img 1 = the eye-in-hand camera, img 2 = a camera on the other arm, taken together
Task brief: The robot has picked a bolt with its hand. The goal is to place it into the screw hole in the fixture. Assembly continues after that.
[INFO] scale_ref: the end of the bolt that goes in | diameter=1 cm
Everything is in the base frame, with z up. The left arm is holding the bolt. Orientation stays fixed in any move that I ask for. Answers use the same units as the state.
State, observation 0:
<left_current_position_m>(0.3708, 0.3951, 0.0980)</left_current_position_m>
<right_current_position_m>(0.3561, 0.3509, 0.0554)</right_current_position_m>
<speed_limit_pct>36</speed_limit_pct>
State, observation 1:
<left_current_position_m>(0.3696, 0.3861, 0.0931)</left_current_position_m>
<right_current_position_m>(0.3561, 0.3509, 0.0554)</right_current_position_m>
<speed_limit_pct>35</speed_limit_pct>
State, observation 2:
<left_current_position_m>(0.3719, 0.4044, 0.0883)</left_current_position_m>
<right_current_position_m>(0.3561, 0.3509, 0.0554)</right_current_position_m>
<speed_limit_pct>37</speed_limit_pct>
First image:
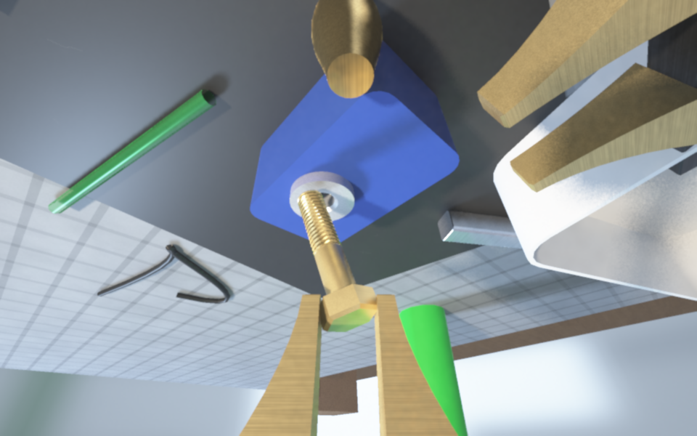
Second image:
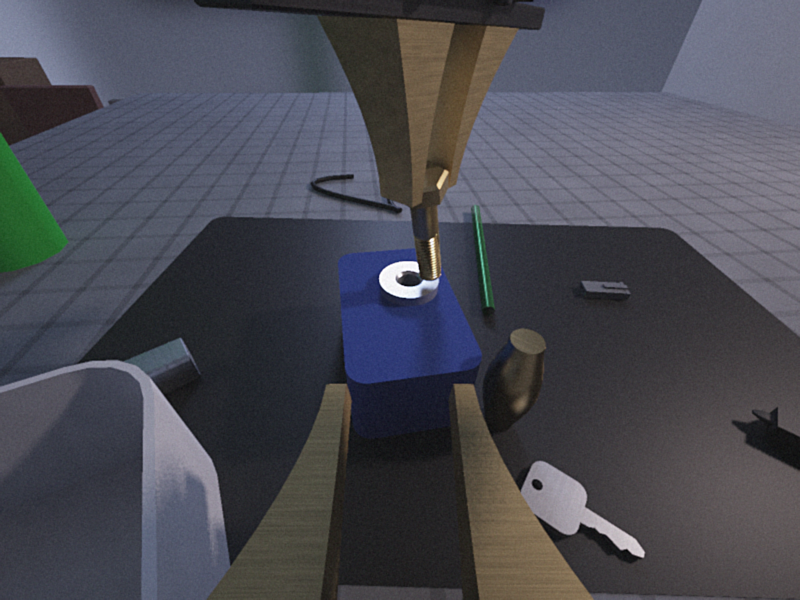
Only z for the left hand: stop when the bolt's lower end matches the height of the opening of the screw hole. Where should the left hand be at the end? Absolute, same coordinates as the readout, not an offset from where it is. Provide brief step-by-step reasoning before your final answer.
Now at (0.3719, 0.4044, 0.0883)
Move by (0.0000, 0.0000, -0.0041)
x: 0.3719 + 0.0000 = 0.3719
y: 0.4044 + 0.0000 = 0.4044
z: 0.0883 - 0.0041 = 0.0842
Final answer: (0.3719, 0.4044, 0.0842)
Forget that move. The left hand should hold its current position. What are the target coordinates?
(0.3719, 0.4044, 0.0883)
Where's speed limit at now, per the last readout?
37%
